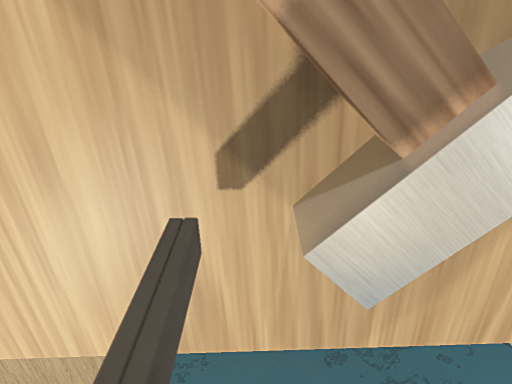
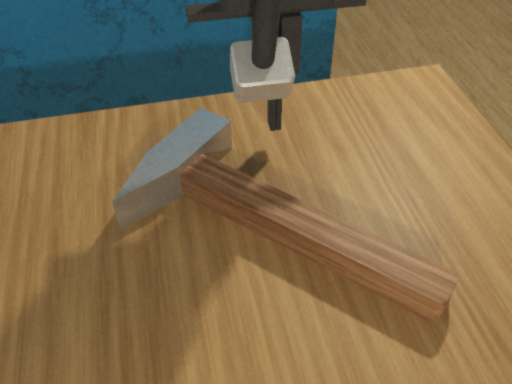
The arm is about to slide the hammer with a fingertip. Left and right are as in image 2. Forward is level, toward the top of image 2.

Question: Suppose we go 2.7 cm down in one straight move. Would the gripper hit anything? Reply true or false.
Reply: true
